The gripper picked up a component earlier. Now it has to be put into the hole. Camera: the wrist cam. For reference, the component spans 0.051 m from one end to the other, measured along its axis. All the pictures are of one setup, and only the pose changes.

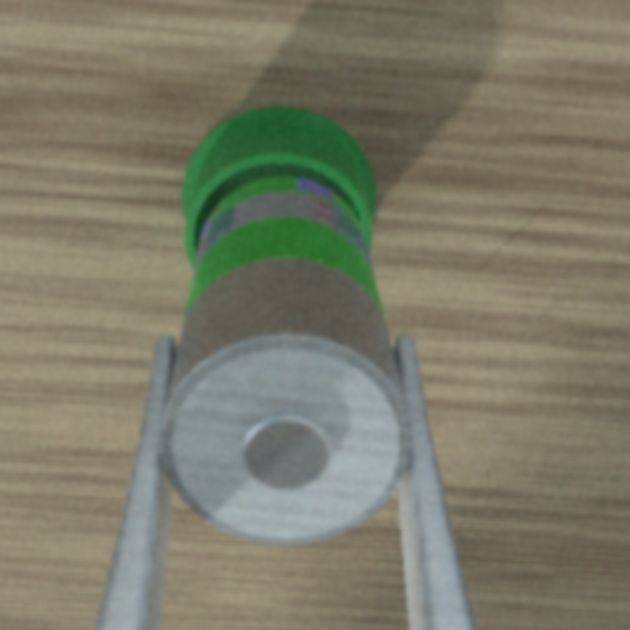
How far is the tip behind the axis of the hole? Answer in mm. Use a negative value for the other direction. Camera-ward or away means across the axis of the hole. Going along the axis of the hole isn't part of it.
-3.0
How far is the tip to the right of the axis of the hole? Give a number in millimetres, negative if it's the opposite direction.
0.7
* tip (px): (283, 256)
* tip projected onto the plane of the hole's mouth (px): (283, 224)
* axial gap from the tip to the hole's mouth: 10.4 mm

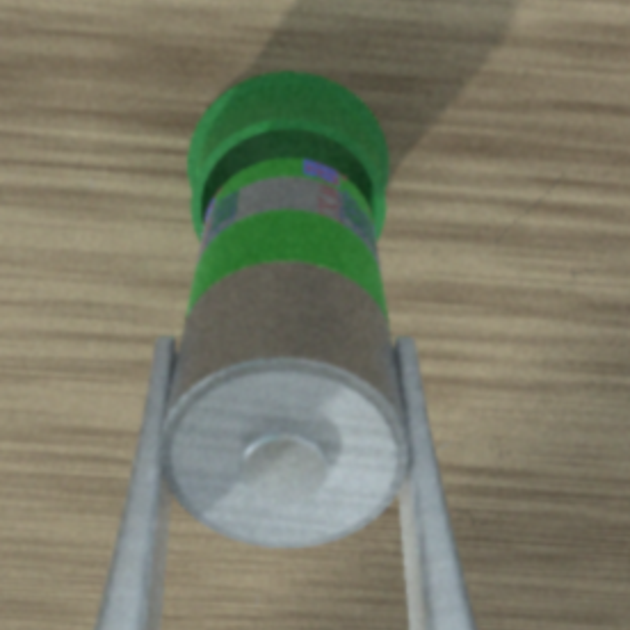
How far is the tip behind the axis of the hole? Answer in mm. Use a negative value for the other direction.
0.3
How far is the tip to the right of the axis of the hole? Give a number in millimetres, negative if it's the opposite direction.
0.0
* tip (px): (289, 235)
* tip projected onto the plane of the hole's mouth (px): (288, 212)
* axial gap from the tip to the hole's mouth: 7.5 mm

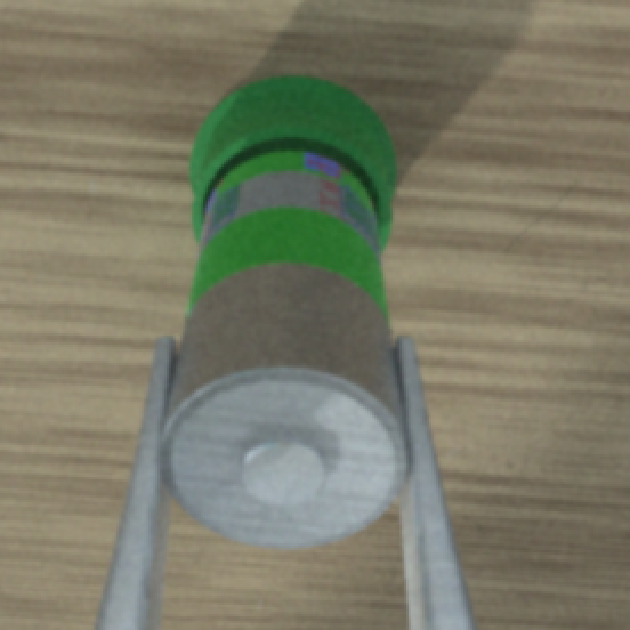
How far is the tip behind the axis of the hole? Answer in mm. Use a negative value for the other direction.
-0.6
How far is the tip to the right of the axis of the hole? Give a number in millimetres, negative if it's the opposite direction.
-0.2
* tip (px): (290, 227)
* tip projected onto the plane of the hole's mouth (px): (290, 216)
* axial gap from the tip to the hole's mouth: 3.5 mm
